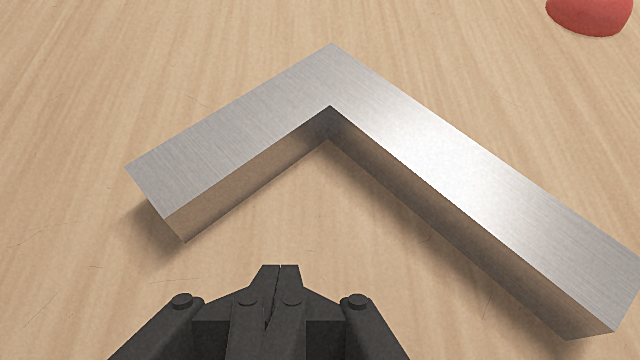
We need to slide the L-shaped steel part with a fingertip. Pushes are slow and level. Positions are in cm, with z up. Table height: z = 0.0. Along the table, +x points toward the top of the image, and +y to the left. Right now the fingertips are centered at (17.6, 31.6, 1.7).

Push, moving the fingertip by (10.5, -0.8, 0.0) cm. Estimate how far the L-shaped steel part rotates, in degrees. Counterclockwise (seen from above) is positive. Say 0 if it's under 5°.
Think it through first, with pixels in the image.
The push goes from (280, 289) to (311, 56).
In the image, it goes mostly up.
The center of mass is at (363, 161). Projected to the push's height, it's at (365, 152).
The push's line passes left of the center of mass.
Pushing up, left of the center of mass, turns it clockwise.
Answer: -31
